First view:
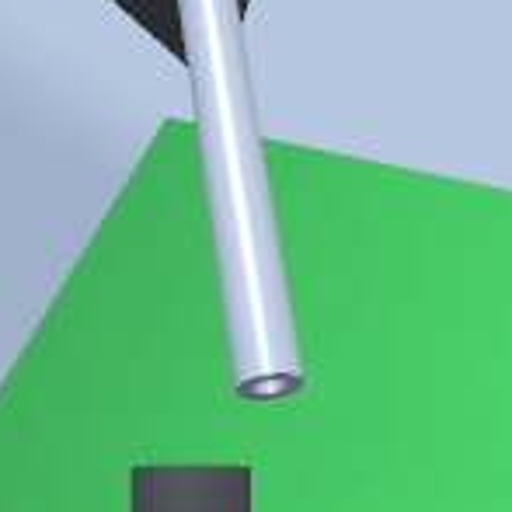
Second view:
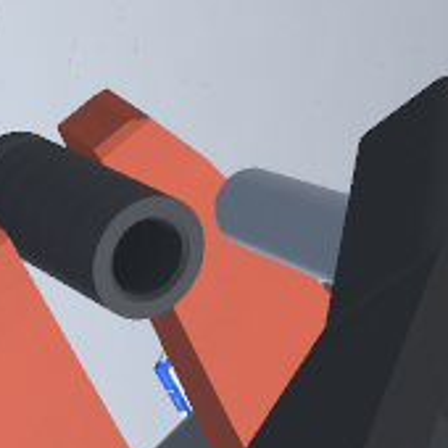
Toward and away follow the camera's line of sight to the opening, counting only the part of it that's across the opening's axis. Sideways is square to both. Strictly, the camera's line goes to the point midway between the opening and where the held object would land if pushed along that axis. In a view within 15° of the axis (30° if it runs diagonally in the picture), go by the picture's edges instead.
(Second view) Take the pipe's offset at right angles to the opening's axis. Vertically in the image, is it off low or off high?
High

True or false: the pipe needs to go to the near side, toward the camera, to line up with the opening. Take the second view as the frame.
True

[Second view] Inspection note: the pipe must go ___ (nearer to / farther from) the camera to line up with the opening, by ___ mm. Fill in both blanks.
Nearer to, 1.7 mm

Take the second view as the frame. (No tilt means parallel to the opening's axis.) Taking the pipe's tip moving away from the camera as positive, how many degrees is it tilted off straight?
17°
